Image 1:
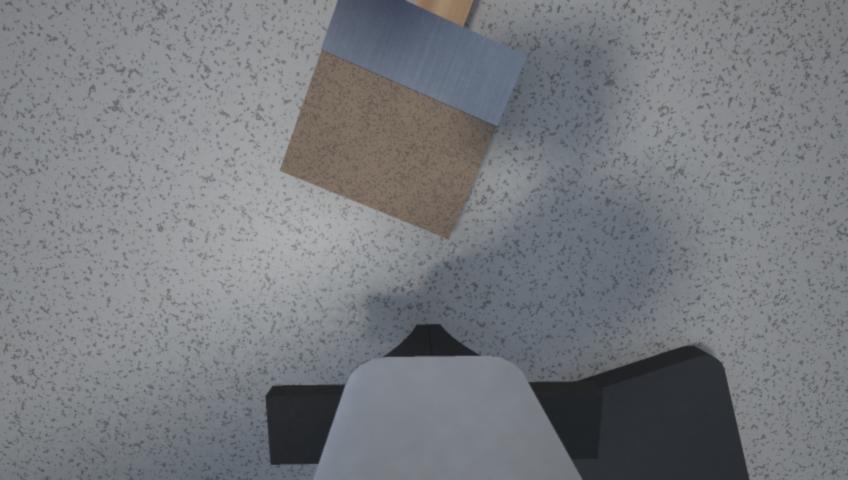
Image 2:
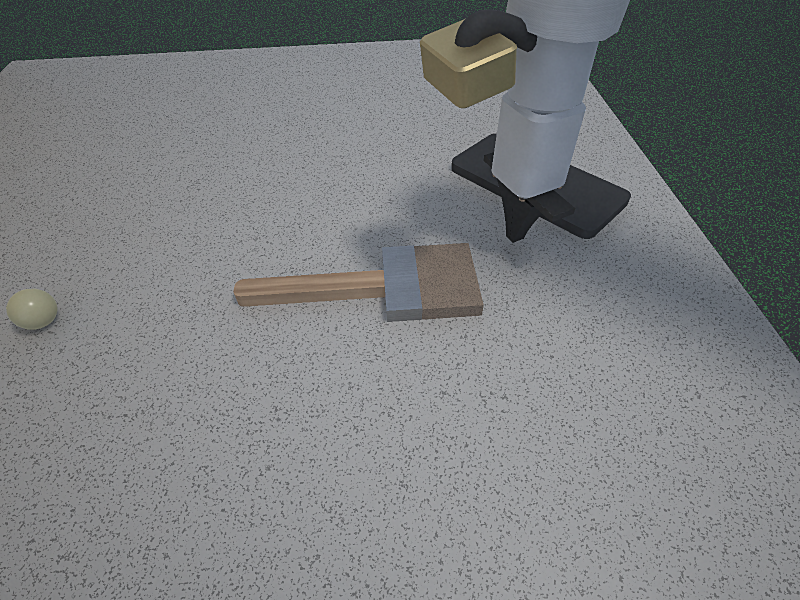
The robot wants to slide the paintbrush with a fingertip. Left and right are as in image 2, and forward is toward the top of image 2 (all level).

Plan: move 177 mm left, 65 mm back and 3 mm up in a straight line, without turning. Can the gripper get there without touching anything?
No
